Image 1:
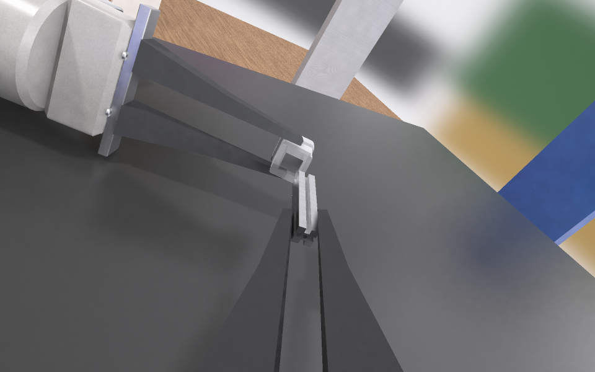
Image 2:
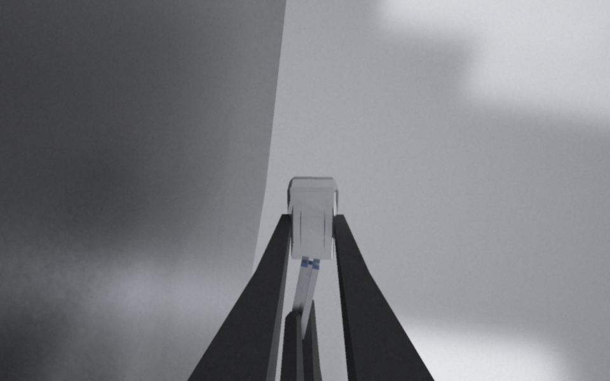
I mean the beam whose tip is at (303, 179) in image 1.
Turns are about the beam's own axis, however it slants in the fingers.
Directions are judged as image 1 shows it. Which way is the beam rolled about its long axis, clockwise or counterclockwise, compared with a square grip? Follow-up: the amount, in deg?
Clockwise, 22 deg
